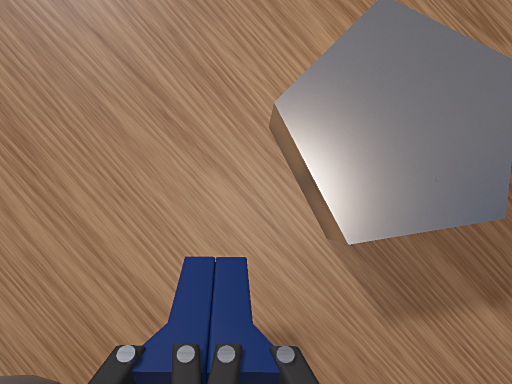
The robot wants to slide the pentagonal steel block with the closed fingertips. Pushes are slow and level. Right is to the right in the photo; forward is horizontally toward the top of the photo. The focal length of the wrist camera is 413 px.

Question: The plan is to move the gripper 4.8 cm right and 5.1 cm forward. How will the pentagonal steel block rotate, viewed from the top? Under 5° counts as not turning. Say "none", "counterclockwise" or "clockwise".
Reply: clockwise
